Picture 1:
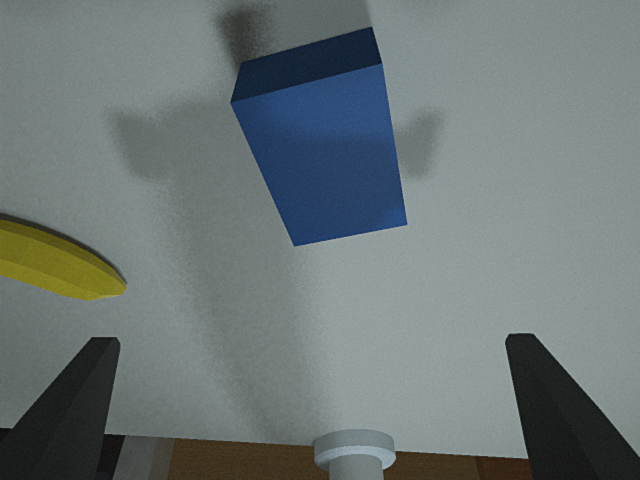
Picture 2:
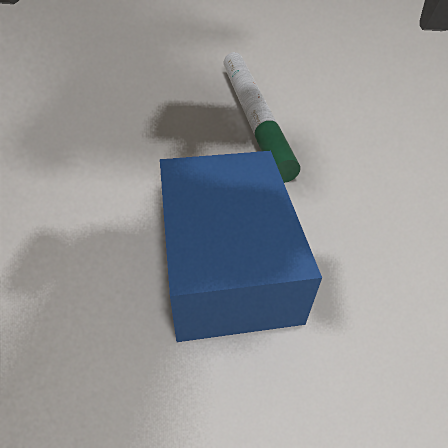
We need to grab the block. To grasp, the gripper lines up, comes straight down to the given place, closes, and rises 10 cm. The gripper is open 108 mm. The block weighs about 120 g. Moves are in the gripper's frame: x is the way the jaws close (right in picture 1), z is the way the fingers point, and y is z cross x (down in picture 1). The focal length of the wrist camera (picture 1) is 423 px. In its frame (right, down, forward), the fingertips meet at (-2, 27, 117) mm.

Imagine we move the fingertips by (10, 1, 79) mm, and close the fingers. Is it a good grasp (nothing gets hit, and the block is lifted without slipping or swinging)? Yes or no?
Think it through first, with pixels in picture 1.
Open fingertips: (204, 170) and (467, 169)
Their height above the table: 28 mm
Way in: clear.
The fingers overlap it by 5 mm from their tips.
Width at the pads: 56 mm
Once gripped, the pads press on it about 15° from head-on.
Weight: about 120 g
Center of mass: (329, 148), 3 mm horizontally from the middle of where it's gripped
The pads can hold that.
Answer: Yes

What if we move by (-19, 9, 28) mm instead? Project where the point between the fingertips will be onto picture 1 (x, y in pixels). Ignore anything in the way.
(258, 279)

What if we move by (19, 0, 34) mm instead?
(370, 248)

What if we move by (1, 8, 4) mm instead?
(316, 341)

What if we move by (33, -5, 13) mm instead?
(426, 289)

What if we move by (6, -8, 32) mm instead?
(331, 235)

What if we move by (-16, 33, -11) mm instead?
(263, 423)

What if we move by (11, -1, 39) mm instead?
(345, 234)

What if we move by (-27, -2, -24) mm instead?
(198, 425)
